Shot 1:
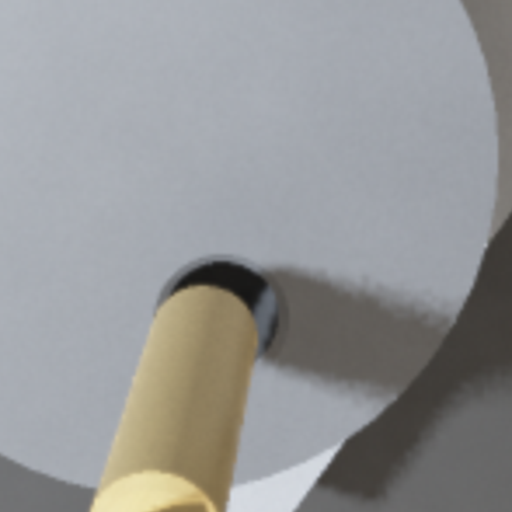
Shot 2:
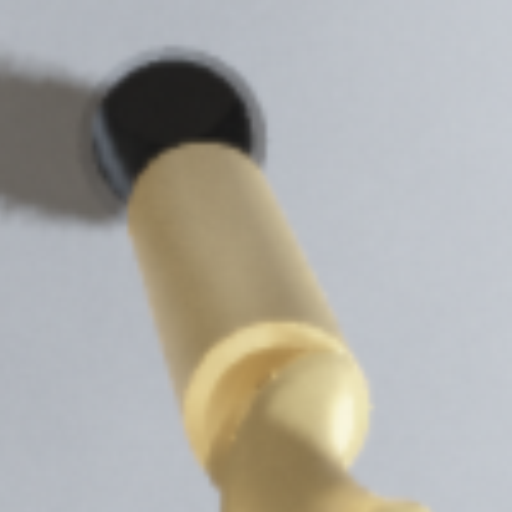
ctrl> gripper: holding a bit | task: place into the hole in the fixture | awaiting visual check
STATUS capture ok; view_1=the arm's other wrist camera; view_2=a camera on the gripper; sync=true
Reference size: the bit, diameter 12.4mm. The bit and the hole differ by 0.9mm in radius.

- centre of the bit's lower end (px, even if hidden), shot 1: (204, 335)
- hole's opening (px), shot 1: (221, 320)
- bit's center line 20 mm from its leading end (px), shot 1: (189, 394)
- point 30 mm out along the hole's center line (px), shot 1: (220, 406)
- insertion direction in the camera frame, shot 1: [0.07, -0.49, 0.87]
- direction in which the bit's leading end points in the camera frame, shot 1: [0.14, -0.49, 0.86]
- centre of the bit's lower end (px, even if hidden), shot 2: (200, 213)
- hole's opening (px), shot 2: (172, 143)
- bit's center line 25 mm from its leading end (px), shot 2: (229, 289)
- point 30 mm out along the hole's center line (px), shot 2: (175, 225)
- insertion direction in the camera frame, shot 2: [0.00, -0.42, 0.91]
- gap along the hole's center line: 14.5 mm
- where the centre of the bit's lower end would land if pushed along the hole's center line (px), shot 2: (197, 174)
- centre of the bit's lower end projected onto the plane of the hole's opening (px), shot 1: (205, 297)
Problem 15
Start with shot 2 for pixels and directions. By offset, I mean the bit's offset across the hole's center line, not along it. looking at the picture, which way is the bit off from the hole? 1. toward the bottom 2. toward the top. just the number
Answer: 1
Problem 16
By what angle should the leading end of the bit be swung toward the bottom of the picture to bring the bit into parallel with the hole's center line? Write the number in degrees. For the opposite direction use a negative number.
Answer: -0.4
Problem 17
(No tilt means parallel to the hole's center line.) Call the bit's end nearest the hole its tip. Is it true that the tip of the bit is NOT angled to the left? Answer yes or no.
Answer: no
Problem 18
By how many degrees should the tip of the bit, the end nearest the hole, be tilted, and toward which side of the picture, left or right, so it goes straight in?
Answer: 4.1° to the right
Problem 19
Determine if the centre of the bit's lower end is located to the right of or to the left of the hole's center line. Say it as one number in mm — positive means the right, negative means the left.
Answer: 2.2
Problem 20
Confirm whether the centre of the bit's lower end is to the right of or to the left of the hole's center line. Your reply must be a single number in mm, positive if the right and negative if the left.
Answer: 2.2
